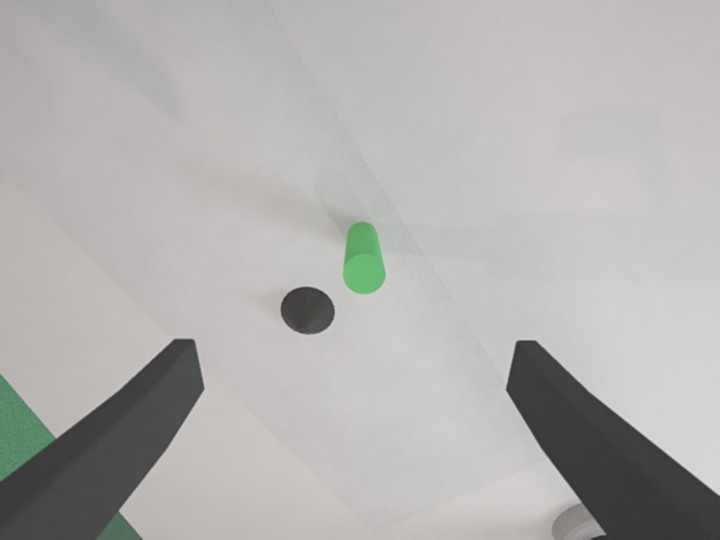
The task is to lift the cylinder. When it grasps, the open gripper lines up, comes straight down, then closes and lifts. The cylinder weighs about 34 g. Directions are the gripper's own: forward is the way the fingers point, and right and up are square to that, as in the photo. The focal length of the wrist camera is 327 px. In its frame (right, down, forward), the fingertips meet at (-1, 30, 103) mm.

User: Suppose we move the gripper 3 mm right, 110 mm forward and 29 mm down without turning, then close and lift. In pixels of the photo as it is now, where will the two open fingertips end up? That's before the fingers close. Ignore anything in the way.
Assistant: (286, 296) and (435, 297)

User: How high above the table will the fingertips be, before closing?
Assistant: 56 mm

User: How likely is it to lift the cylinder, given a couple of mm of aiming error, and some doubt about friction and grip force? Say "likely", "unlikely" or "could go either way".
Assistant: unlikely

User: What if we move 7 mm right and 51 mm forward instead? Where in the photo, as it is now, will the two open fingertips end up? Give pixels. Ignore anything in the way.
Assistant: (265, 295) and (477, 296)

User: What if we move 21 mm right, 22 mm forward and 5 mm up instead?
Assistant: (280, 317) and (541, 318)

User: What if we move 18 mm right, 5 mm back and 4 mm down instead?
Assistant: (255, 388) and (574, 389)
